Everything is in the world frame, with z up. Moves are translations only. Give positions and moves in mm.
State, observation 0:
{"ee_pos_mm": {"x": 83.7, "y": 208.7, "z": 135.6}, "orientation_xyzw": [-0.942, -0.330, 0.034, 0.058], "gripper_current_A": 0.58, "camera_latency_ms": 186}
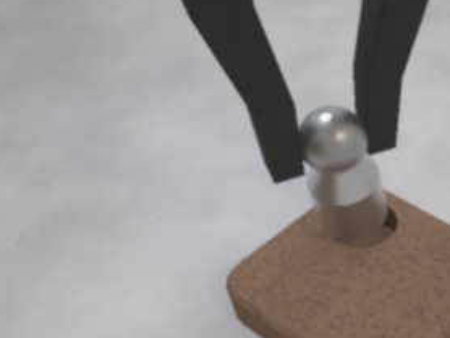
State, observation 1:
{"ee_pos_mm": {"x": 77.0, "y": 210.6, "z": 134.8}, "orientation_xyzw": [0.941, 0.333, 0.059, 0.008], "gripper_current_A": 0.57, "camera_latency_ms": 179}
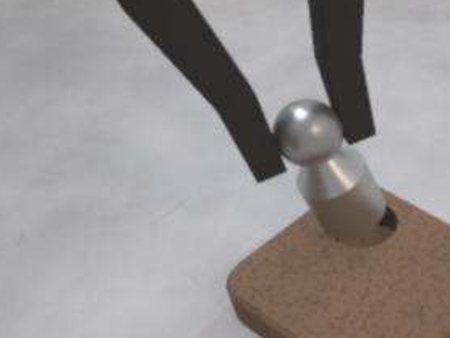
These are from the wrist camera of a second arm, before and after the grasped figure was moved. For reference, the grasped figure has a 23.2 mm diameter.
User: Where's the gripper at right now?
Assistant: {"x": 77.0, "y": 210.6, "z": 134.8}
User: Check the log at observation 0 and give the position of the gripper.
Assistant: {"x": 83.7, "y": 208.7, "z": 135.6}
